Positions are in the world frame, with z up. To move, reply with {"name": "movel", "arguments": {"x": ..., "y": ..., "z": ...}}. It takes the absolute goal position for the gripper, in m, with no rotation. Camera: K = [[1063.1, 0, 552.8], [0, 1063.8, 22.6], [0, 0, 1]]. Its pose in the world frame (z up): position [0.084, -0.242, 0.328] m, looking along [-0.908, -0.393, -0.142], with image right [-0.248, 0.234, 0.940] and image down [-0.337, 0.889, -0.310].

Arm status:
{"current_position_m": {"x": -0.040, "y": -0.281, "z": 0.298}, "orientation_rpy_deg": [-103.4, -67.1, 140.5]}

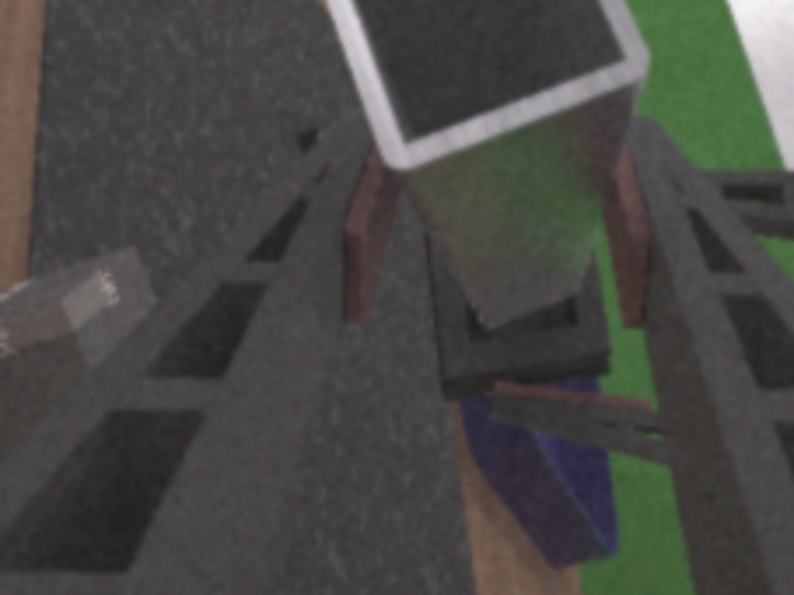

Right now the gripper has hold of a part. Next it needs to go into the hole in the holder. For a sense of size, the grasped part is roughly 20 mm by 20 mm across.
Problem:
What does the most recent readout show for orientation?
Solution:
[-103.4, -67.1, 140.5]

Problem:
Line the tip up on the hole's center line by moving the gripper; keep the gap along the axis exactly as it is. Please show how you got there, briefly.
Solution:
Now at {"x": -0.040, "y": -0.281, "z": 0.298}
Move by {"x": 0.000, "y": 0.002, "z": 0.000}
x: -0.040 + 0.000 = -0.040
y: -0.281 + 0.002 = -0.279
z: 0.298 + 0.000 = 0.298
Final answer: {"name": "movel", "arguments": {"x": -0.040, "y": -0.279, "z": 0.298}}

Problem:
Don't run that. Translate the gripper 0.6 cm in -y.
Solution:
{"name": "movel", "arguments": {"x": -0.040, "y": -0.287, "z": 0.298}}
